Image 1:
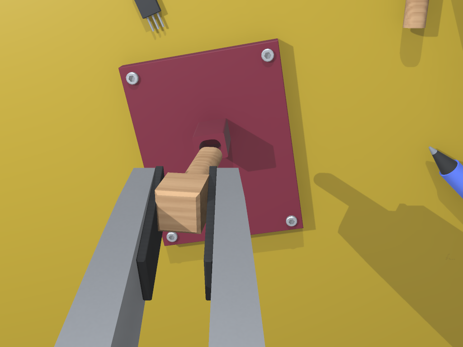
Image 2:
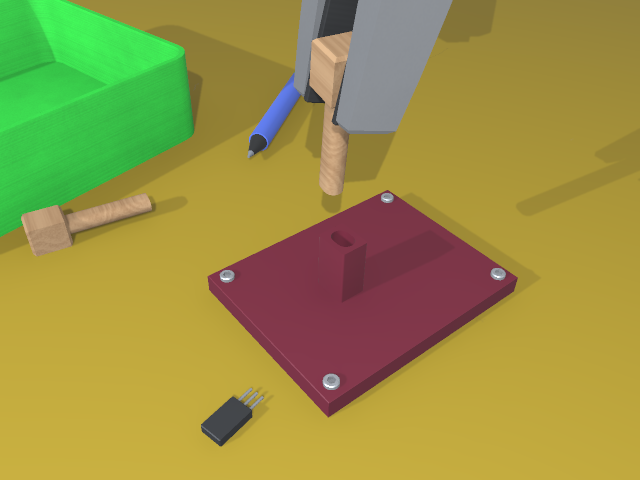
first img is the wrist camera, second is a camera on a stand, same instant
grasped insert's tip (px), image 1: (210, 155)
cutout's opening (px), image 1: (210, 147)
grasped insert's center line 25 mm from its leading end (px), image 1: (196, 179)
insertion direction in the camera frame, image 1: [0.05, -0.38, 0.92]
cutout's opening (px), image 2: (343, 238)
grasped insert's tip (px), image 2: (330, 186)
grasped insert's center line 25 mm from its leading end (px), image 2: (336, 123)
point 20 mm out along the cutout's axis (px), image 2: (345, 192)
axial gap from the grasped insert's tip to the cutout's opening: 0.0226 m
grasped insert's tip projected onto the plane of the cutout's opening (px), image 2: (328, 238)
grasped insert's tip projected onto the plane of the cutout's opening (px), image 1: (215, 137)
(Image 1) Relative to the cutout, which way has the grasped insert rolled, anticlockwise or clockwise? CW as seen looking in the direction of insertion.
clockwise
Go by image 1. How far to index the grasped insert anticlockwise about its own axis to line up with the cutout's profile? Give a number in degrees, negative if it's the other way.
10
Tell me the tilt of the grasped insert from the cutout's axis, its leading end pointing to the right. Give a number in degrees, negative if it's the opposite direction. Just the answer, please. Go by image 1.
5
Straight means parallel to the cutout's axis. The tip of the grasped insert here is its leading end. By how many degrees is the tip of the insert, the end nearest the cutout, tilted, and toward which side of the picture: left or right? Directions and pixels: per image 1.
5° to the right
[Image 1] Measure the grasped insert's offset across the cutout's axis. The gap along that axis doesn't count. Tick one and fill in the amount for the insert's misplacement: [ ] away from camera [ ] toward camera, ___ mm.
Toward camera, 4.9 mm
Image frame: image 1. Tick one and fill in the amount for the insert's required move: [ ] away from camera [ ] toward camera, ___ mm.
Away from camera, 4.9 mm
